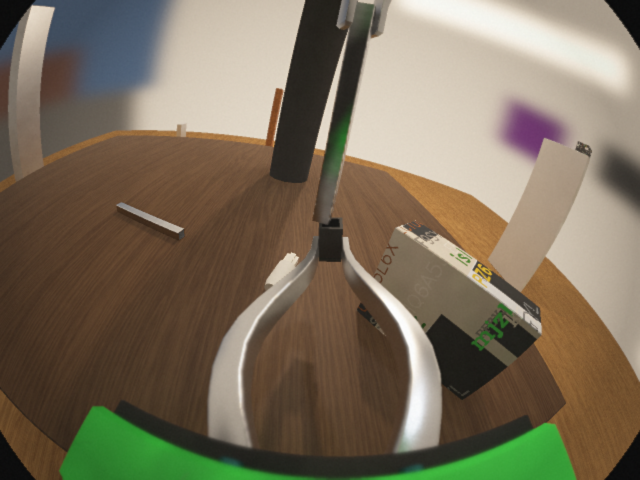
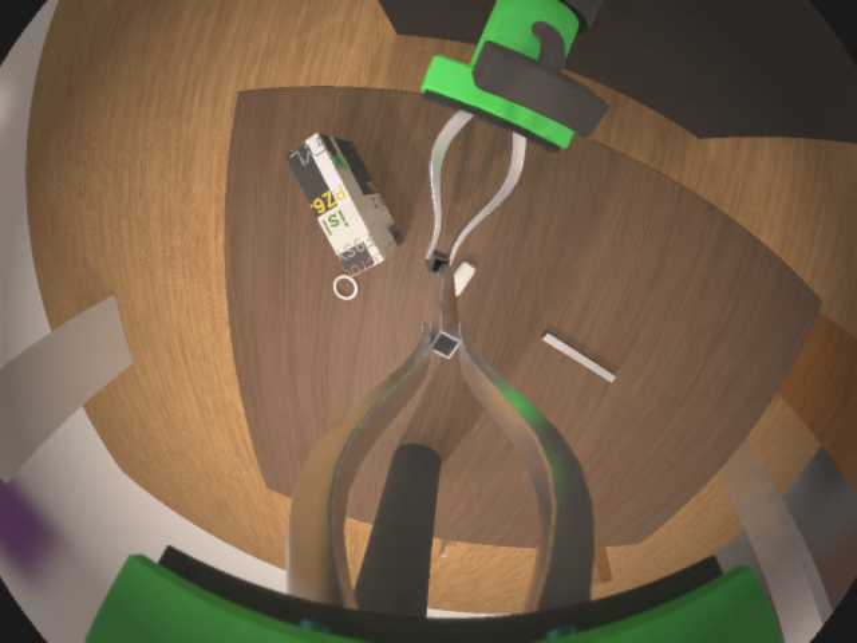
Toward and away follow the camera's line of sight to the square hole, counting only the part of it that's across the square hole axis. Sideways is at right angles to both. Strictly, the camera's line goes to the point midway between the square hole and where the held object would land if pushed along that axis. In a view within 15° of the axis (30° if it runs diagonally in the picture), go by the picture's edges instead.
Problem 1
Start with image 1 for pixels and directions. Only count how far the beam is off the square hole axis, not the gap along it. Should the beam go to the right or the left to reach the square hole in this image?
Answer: The right
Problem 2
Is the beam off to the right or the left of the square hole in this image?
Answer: The left
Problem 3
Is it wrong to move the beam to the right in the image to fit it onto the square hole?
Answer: No
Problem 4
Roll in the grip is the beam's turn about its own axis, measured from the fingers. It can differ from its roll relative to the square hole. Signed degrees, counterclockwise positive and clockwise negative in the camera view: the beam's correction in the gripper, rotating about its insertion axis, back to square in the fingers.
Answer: 30°
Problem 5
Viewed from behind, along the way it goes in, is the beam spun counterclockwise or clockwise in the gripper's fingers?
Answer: clockwise
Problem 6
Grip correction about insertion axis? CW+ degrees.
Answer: -30°
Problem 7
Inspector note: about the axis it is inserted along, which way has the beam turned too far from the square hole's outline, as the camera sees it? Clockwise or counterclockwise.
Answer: clockwise
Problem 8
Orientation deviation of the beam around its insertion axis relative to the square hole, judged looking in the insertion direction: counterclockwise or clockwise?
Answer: clockwise
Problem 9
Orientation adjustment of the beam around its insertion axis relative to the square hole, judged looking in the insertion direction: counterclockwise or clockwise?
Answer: counterclockwise
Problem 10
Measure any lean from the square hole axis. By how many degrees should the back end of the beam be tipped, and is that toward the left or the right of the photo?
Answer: 10°, toward the left.
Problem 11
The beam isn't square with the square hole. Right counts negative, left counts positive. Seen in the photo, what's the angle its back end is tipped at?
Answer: -10°
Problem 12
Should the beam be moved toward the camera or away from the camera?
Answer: toward the camera
